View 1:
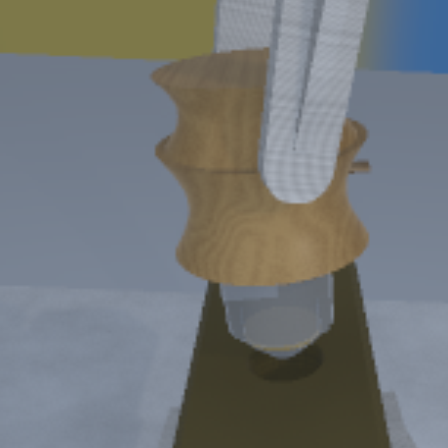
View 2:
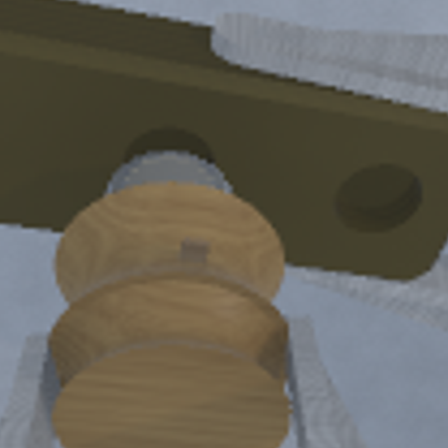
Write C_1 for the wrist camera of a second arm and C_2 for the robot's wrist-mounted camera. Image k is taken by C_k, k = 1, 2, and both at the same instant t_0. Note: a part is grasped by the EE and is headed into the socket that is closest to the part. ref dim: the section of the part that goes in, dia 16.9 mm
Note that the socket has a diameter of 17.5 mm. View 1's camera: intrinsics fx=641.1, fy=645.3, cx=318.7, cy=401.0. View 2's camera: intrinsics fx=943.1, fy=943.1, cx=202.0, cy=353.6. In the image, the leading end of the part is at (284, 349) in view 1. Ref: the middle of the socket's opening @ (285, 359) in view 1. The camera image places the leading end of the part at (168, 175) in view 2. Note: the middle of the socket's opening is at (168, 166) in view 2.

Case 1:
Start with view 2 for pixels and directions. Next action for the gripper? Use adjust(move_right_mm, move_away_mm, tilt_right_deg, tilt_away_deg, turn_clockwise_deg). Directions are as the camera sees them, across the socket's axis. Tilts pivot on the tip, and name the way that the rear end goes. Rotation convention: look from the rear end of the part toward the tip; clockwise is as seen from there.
adjust(0.1, -0.1, 0, 0, 0)

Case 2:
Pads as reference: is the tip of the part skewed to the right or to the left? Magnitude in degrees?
0.0°
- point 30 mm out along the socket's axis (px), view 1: (272, 232)
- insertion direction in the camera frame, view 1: [0.06, 0.79, 0.61]
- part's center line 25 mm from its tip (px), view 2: (170, 269)
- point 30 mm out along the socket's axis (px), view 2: (170, 279)
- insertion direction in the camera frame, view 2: [-0.04, -0.76, 0.65]
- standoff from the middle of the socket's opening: 2.6 mm
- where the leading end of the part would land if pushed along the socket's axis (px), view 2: (168, 166)
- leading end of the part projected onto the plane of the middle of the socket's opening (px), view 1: (285, 359)

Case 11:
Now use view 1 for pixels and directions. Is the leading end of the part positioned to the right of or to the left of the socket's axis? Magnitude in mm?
0.1 mm left
